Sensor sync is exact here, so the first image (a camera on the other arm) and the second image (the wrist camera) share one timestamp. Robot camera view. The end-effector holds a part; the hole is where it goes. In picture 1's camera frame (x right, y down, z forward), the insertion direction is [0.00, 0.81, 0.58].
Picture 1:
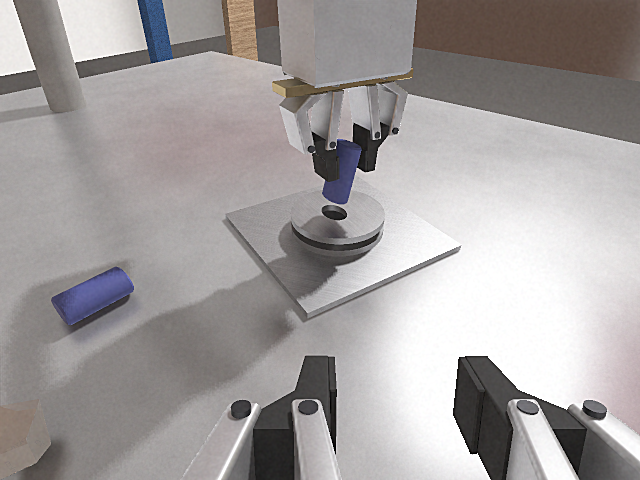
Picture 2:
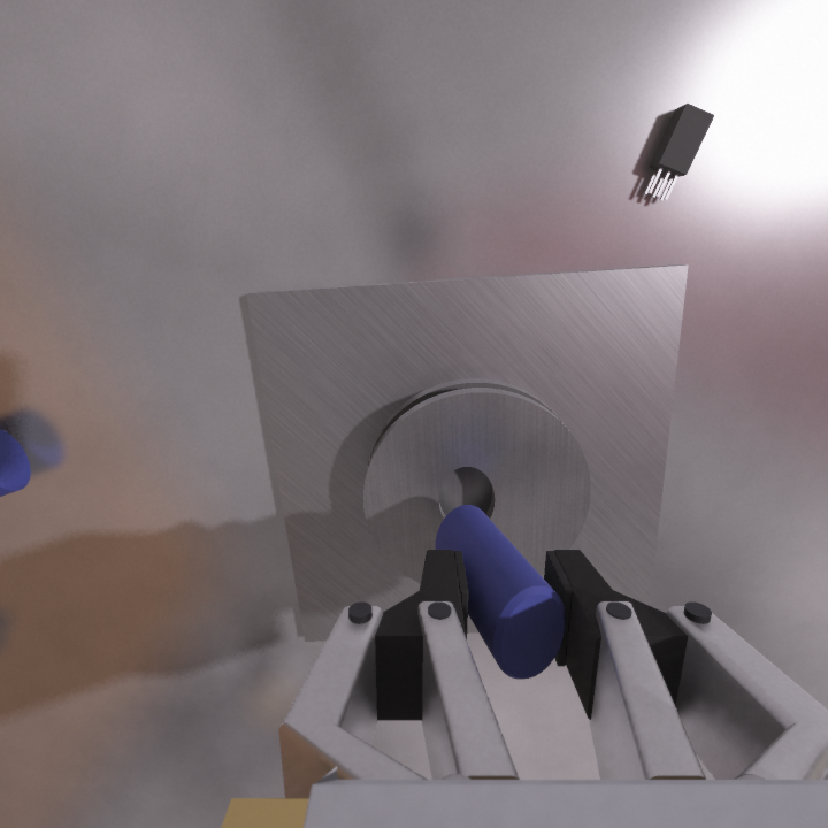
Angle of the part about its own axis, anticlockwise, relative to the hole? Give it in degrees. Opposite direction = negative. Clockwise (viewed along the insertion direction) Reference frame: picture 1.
-4

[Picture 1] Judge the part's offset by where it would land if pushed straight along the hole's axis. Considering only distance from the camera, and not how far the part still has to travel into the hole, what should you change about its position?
Move it farther from the camera

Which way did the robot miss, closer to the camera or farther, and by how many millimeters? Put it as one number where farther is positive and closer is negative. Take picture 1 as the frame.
-5 mm

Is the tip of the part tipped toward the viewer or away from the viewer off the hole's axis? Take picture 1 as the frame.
Toward

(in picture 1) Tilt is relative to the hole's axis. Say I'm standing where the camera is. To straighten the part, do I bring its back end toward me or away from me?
Toward

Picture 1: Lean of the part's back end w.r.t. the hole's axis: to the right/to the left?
Right

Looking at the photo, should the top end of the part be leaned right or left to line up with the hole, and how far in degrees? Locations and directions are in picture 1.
Left, 12°
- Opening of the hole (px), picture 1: (334, 212)
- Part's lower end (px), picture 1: (334, 198)
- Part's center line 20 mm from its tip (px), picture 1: (341, 172)
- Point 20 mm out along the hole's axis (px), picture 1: (334, 188)
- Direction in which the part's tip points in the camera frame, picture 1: [-0.22, 0.88, 0.42]
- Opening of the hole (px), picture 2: (466, 501)
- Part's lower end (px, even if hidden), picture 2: (462, 540)
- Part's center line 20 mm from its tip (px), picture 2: (491, 580)
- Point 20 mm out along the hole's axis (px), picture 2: (474, 537)
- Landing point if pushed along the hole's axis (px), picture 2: (457, 513)
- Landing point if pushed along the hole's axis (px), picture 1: (333, 216)
